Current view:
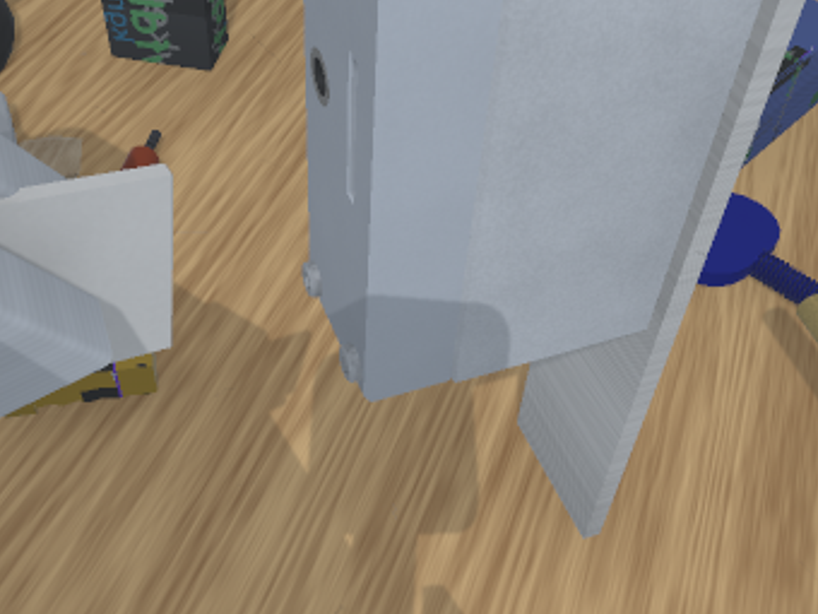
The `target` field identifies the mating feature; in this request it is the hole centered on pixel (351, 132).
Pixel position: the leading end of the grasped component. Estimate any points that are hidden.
x=169, y=261

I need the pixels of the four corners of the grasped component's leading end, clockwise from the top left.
x=165, y=162, x=173, y=174, x=172, y=346, x=166, y=335

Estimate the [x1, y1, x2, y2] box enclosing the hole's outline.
[347, 53, 356, 203]

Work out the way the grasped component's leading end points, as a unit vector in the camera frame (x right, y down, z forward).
[0.84, -0.24, 0.49]

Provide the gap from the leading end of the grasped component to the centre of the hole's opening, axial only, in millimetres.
31.5

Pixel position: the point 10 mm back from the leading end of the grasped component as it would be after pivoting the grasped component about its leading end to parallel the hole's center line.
x=74, y=281

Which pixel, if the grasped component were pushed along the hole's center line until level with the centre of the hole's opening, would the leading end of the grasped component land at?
x=436, y=202

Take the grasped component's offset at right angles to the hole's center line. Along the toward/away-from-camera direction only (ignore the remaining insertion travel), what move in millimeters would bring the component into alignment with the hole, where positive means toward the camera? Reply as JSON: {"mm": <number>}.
{"mm": -29.6}

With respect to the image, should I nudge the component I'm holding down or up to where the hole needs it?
up

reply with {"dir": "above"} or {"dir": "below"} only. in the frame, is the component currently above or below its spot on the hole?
{"dir": "below"}

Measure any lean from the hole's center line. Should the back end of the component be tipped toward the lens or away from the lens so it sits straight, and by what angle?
Away from the lens, 12°

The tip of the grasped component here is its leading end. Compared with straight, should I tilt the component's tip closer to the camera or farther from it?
Closer to the camera.
